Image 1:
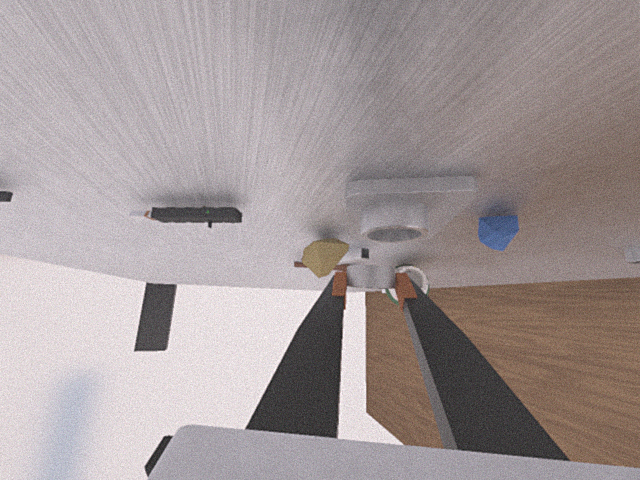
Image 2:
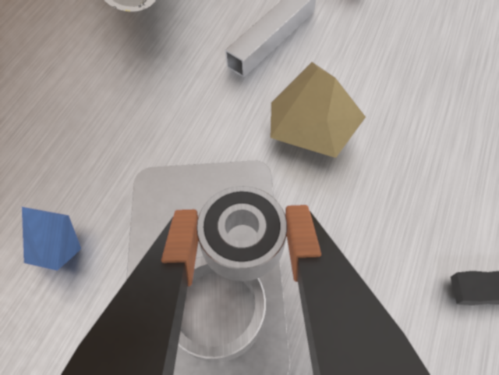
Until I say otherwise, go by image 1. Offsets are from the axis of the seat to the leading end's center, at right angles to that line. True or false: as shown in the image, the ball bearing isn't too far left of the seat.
False

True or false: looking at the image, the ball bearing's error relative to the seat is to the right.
False

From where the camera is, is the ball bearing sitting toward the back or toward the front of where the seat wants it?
back
